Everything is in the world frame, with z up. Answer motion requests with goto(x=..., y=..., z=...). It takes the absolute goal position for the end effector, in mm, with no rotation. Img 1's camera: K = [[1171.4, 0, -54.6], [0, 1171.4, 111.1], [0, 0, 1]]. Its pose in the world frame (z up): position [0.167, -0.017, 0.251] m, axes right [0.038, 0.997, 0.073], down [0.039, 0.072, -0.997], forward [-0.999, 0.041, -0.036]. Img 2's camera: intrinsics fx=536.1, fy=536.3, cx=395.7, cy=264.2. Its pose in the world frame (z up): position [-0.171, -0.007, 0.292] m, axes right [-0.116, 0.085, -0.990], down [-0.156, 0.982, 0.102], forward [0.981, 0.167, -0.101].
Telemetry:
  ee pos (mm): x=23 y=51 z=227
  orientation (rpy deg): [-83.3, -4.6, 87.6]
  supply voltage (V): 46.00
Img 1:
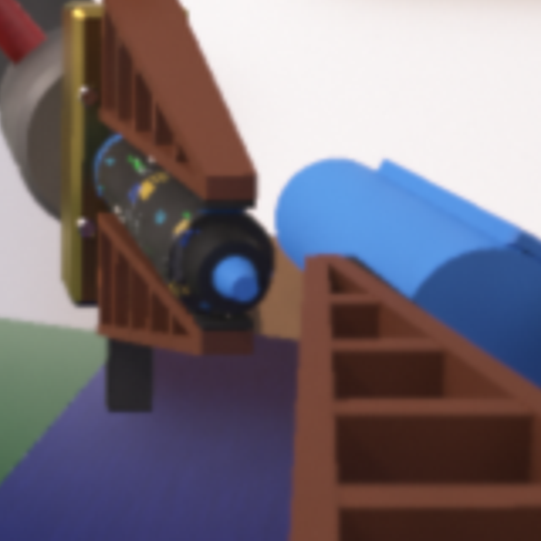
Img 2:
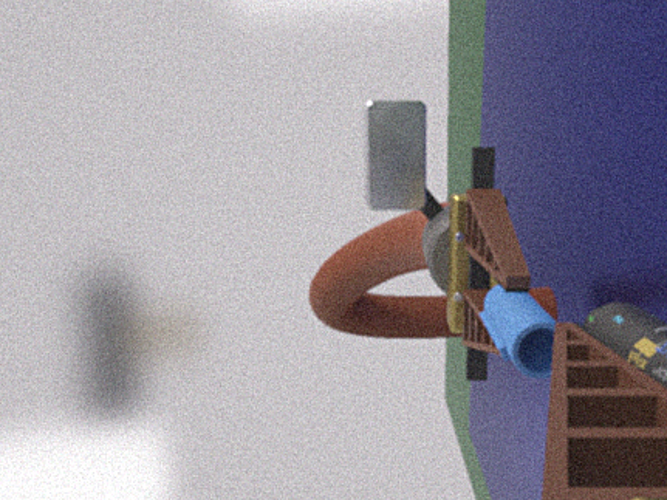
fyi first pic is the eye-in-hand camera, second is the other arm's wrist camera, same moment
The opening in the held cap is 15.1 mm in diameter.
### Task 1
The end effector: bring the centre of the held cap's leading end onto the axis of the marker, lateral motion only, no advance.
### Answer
goto(x=21, y=41, z=212)
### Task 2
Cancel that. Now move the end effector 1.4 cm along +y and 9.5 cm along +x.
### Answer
goto(x=118, y=65, z=227)
